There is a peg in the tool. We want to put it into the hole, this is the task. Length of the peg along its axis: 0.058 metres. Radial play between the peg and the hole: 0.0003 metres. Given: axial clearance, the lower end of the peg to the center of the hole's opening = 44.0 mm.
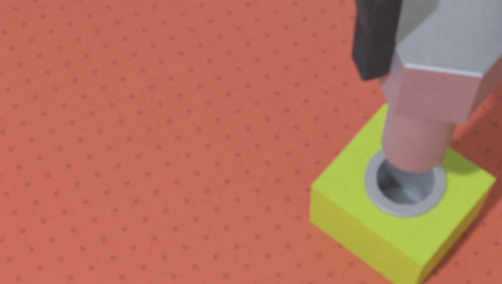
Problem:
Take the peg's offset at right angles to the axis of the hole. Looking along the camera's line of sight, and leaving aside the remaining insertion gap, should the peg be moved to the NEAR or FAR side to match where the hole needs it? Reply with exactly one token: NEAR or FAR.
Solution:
FAR

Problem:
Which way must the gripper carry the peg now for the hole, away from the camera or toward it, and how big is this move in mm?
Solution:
Away from the camera, 11 mm.
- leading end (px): (414, 142)
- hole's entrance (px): (405, 178)
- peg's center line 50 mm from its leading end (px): (444, 37)
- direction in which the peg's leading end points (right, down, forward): [0.02, 0.30, 0.95]
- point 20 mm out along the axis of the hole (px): (413, 150)
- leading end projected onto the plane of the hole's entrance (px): (397, 206)
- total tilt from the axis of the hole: 0 degrees
